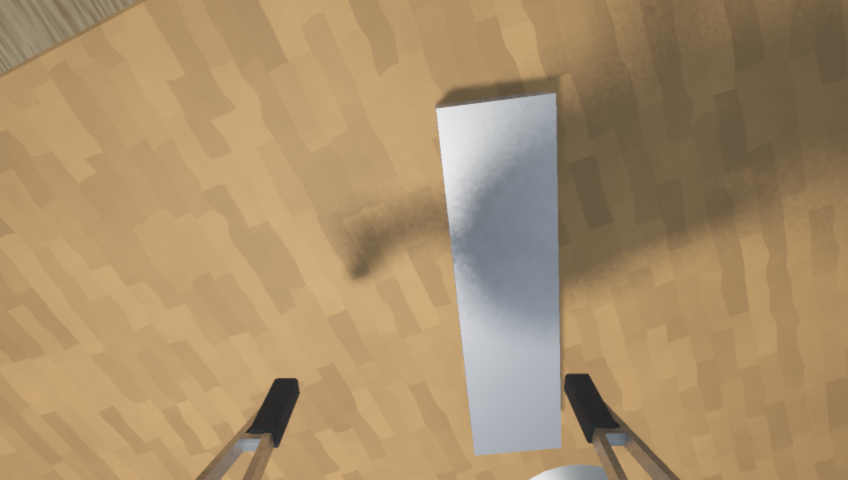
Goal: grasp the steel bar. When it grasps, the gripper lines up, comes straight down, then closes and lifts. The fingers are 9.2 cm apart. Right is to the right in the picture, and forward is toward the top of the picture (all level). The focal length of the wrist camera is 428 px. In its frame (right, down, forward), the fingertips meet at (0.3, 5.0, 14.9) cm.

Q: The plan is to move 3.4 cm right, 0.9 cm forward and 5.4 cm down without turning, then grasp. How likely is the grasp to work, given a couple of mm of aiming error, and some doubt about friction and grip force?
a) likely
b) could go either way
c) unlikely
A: a
